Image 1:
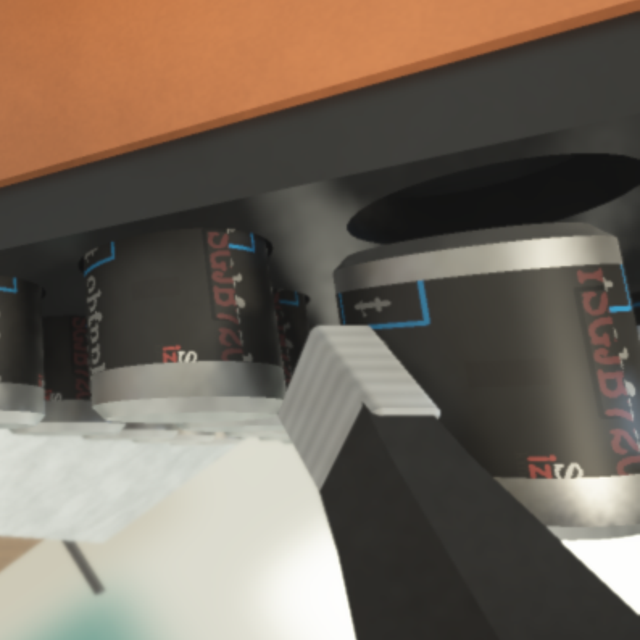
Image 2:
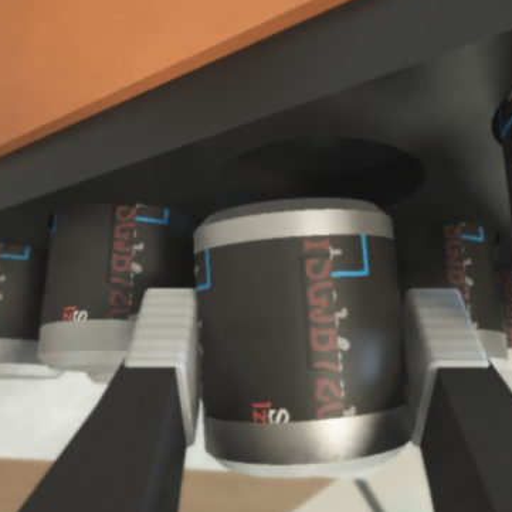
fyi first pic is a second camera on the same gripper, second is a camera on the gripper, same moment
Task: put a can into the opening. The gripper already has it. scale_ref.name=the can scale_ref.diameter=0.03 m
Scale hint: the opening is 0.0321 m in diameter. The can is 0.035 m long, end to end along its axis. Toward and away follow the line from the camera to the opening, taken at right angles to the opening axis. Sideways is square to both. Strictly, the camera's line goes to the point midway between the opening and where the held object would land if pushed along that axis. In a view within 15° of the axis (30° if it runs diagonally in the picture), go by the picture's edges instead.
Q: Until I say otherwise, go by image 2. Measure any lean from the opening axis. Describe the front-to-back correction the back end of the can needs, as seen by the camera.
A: Leaning toward the camera

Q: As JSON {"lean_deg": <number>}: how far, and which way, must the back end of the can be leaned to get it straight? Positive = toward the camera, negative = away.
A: {"lean_deg": 9}

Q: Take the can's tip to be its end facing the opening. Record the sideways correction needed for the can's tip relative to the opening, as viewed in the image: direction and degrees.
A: Right, 4°

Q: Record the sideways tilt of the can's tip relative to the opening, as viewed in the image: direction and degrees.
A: Left, 4°

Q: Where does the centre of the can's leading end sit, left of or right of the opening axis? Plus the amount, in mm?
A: left, 4.5 mm
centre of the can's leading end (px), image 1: (457, 244)
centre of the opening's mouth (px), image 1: (481, 206)
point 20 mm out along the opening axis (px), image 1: (517, 351)
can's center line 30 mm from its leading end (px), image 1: (497, 472)
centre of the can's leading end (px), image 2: (291, 216)
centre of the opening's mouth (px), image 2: (319, 184)
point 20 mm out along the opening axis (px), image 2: (322, 311)
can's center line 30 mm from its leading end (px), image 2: (306, 417)
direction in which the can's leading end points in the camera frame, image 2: [-0.07, -0.99, 0.14]
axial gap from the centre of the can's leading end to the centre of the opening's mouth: 5.4 mm
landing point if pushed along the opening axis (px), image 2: (291, 184)
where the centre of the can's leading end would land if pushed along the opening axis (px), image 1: (448, 207)
